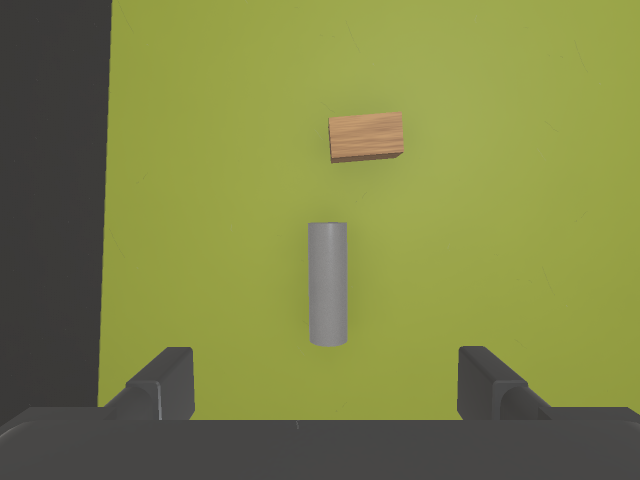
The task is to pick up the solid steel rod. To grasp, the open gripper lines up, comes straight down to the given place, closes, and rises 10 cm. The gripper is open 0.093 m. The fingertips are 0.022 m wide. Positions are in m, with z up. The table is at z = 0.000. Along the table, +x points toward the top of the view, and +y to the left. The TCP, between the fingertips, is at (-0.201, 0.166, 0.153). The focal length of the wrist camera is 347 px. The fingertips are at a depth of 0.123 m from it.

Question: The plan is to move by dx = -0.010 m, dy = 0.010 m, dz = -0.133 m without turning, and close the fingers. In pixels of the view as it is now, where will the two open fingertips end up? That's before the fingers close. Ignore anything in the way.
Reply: (247, 305) and (373, 305)

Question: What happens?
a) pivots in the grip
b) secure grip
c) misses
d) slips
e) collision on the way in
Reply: d

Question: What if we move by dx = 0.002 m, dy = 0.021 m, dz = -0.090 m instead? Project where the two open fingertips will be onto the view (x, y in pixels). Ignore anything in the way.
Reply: (215, 305) and (366, 305)

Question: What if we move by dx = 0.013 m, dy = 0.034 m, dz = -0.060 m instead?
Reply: (171, 301) and (349, 300)
